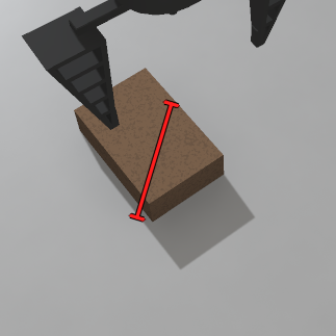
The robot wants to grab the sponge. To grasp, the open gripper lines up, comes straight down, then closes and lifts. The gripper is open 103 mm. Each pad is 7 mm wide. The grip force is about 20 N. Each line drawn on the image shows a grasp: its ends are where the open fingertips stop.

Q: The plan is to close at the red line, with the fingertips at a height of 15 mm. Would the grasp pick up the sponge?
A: No
